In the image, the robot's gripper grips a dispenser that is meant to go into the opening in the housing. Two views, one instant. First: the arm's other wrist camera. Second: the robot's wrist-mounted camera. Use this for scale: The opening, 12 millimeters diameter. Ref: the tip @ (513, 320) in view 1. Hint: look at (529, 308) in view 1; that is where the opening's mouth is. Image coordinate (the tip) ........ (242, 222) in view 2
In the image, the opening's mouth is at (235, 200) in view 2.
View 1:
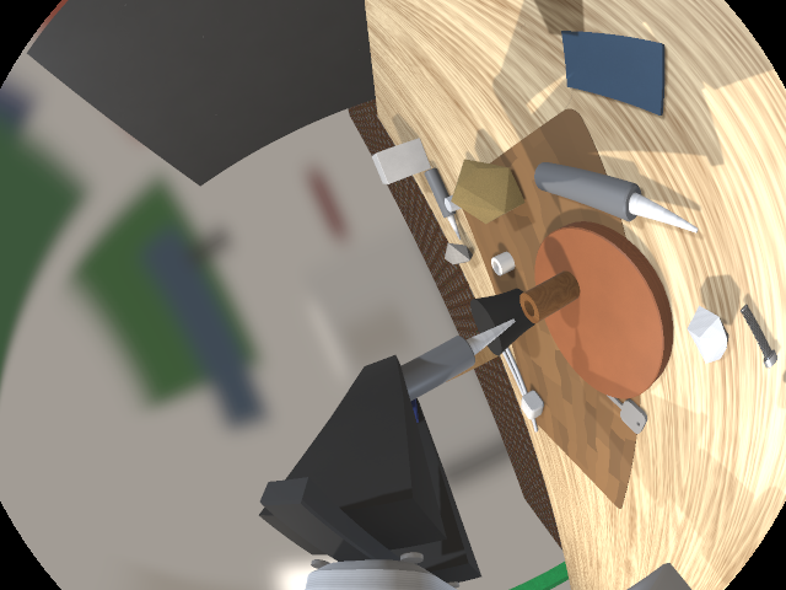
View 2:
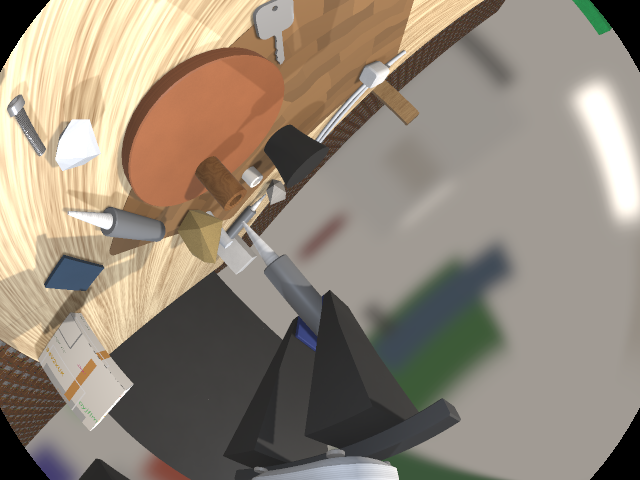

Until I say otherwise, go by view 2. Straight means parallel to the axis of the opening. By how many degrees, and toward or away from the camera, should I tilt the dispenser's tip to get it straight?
9 degrees, toward the camera.
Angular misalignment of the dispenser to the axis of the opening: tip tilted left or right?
Right
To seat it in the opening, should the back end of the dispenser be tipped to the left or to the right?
right
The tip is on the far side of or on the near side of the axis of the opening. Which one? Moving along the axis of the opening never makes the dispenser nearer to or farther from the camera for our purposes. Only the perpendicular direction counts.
Near side
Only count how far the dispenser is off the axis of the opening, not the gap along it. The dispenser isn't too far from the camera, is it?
No, it isn't.
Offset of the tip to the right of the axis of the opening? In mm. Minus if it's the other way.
-7
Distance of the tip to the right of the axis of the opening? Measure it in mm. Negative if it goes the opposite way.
-7
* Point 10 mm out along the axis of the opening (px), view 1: (517, 314)
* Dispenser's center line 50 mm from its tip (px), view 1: (447, 361)
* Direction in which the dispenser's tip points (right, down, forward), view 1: [0.89, -0.42, 0.20]
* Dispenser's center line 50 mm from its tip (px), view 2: (286, 278)
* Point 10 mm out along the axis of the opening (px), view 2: (244, 209)
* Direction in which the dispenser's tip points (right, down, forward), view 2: [-0.64, -0.76, 0.11]
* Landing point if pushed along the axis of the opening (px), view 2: (226, 203)
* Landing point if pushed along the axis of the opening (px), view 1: (536, 307)
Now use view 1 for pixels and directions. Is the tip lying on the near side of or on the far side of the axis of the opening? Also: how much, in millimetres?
Near side, 11 mm
